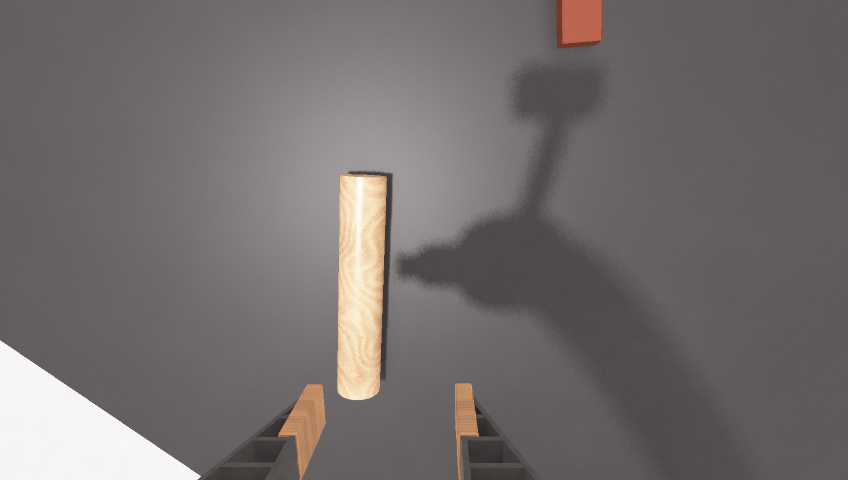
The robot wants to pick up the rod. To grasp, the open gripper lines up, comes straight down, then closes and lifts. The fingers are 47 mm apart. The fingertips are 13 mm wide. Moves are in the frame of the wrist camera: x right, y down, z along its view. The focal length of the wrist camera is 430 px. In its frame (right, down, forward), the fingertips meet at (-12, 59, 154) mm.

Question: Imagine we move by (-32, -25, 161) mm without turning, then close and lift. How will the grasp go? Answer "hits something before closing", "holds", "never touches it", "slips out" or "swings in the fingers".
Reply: holds

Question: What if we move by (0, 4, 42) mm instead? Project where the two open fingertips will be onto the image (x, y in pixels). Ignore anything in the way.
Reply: (346, 377) and (448, 376)

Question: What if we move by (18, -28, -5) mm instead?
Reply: (372, 328) and (507, 327)
